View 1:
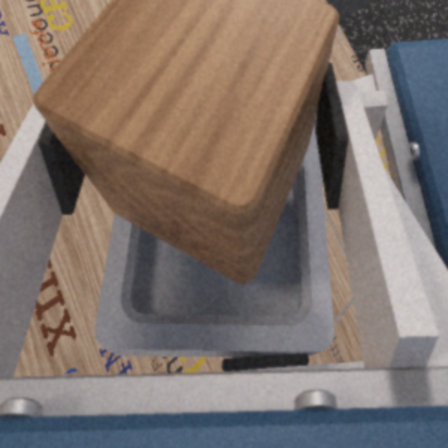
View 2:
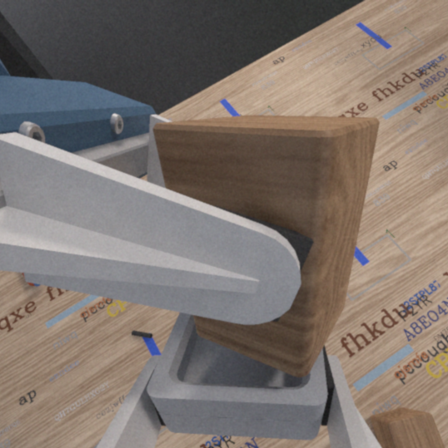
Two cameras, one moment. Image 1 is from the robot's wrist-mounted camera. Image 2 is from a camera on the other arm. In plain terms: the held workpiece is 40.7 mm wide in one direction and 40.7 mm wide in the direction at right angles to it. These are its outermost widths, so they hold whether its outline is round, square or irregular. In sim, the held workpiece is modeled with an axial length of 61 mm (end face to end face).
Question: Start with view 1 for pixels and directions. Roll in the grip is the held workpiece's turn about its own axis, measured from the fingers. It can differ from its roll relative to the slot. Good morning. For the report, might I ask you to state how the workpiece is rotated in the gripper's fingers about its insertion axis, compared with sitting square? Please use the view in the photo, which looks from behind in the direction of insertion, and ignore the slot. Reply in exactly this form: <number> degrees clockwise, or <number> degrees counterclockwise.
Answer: 27 degrees clockwise

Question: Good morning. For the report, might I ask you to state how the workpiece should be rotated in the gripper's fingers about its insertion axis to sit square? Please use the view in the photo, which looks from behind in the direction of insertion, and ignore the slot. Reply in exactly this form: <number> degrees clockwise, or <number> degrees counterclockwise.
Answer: 27 degrees counterclockwise

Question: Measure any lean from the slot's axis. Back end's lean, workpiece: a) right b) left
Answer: b

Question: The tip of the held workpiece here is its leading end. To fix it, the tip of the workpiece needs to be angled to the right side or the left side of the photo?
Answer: It needs to be angled to the left side.

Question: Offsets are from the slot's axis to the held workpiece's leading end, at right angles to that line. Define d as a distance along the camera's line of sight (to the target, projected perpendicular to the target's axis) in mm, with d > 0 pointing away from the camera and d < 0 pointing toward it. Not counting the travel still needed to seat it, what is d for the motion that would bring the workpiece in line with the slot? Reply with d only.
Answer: -10.2

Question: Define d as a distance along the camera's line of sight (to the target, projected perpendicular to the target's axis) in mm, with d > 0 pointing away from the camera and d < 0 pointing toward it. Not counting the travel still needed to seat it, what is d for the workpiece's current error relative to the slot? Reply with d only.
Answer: 10.2

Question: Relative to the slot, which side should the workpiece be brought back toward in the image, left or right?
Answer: Right

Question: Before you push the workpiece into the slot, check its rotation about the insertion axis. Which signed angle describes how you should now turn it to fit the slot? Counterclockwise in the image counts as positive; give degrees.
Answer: +25°

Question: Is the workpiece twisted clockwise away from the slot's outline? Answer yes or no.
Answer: Yes
